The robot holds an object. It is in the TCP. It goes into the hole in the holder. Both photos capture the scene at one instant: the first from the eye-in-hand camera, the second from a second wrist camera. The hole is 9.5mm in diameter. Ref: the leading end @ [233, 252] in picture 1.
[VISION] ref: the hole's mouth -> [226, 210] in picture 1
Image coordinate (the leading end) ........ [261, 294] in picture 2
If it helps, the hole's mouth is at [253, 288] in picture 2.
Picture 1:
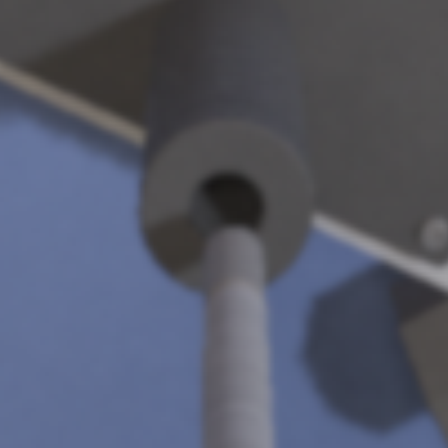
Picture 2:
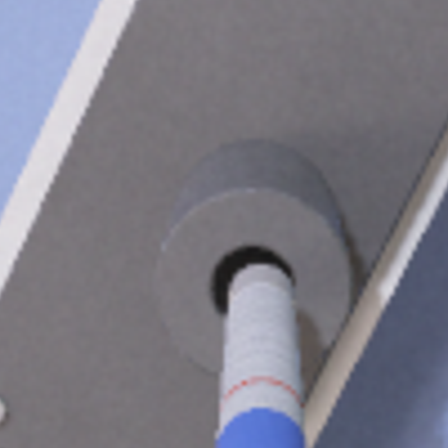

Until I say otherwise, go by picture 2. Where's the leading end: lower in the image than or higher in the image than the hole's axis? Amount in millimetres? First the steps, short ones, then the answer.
Leading end at [261, 294], hole at [253, 288]
Gap along the axis ≈ 7.5 mm
Pushed straight in, it lands at [261, 281]
Its miss has a component of 6.9 px toward the top of the picture
Scale that way ≈ 8.73 px/mm
Offset = 6.9 / 8.73 = 0.8 mm
So: Higher, 0.8 mm

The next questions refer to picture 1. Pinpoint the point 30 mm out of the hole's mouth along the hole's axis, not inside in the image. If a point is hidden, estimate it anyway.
[228, 368]

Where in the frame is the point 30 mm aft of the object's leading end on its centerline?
[236, 426]

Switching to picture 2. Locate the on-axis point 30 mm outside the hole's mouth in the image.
[252, 347]

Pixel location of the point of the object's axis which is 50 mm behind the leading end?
[261, 409]

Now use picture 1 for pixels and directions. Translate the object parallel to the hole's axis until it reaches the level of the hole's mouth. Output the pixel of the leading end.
[232, 217]

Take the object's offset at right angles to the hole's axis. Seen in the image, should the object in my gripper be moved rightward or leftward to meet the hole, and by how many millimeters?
Leftward, 0.8 mm

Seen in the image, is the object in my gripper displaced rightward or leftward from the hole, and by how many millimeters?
Rightward, 0.8 mm
